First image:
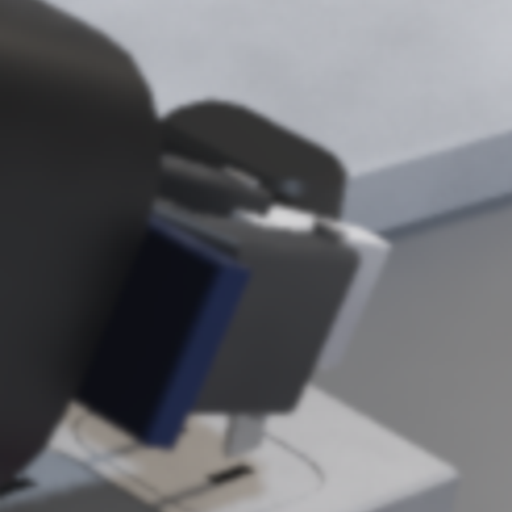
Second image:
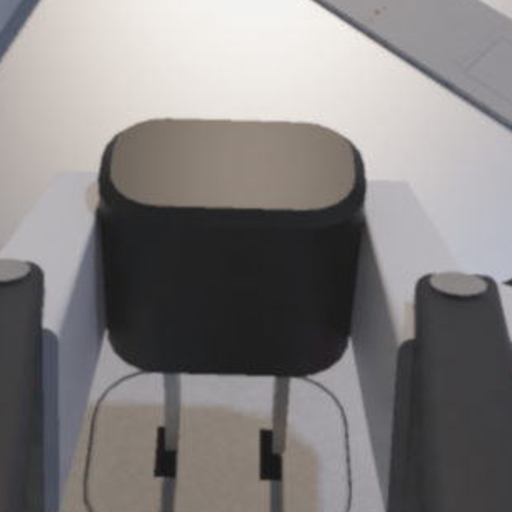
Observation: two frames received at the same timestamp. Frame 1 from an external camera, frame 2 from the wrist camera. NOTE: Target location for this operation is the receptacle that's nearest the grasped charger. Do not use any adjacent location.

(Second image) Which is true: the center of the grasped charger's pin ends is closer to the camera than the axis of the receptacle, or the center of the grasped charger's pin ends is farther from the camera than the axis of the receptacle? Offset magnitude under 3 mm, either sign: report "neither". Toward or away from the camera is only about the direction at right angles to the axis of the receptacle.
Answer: neither

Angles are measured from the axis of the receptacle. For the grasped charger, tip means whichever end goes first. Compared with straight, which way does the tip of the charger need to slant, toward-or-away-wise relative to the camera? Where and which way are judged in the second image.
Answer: Toward the camera

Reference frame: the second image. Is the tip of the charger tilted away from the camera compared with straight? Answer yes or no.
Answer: yes

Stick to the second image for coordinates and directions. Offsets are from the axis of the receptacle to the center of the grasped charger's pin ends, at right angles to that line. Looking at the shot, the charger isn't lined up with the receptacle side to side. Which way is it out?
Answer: Right

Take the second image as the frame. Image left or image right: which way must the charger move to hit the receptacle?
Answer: Image left
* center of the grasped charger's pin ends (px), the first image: (207, 432)
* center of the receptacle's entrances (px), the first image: (197, 453)
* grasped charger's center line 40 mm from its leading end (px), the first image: (249, 161)
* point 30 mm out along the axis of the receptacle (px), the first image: (232, 253)
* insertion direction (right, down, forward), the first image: [-0.16, 0.88, 0.44]
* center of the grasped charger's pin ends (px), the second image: (225, 431)
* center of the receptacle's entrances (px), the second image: (218, 452)
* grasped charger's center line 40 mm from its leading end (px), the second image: (232, 185)
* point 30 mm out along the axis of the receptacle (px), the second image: (223, 276)
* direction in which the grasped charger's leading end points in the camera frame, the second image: [-0.02, 0.80, 0.60]
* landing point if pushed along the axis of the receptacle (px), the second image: (225, 450)
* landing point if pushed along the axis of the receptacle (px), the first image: (203, 455)

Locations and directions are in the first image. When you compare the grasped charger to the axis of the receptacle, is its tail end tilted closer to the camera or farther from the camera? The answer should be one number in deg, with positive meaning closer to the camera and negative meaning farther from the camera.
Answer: 1.1
